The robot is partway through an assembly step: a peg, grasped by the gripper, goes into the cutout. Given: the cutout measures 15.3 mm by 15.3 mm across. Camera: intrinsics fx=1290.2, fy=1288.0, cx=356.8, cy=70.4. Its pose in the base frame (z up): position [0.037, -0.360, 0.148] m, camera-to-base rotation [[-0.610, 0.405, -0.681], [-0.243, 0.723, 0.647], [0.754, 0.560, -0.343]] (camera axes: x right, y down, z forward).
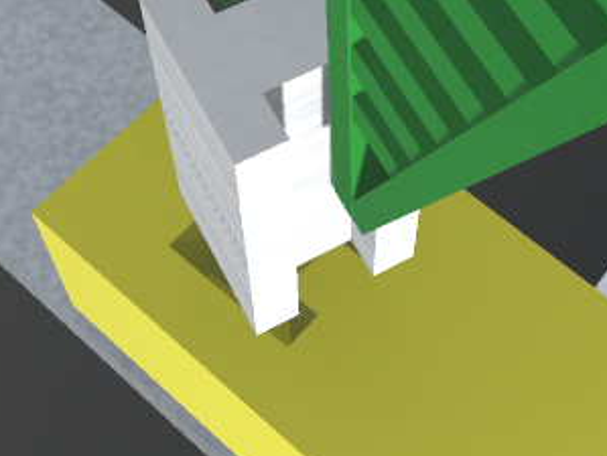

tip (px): [295, 224]
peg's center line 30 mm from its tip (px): [285, 32]
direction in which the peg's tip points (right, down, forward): [-0.02, 0.53, 0.85]
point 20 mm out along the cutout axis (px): [274, 135]
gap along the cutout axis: 9.7 mm
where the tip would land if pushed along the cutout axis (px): [298, 269]

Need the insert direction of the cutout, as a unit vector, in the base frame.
[-0.35, 0.94, 0.00]

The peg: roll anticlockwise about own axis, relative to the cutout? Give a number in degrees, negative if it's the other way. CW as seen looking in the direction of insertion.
-19.9

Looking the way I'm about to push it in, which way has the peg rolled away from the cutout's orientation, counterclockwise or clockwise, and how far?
Clockwise, 19.9°.

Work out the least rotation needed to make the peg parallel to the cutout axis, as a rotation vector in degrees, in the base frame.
[0, 0, 0]

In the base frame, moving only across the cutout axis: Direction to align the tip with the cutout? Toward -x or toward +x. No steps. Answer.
-x

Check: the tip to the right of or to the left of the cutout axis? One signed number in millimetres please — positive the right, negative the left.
1.2

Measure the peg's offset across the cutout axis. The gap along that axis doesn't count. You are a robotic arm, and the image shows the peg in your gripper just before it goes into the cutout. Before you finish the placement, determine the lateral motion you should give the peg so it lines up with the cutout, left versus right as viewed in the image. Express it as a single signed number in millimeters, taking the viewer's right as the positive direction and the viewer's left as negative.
-1.2 mm

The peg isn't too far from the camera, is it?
No, it isn't.
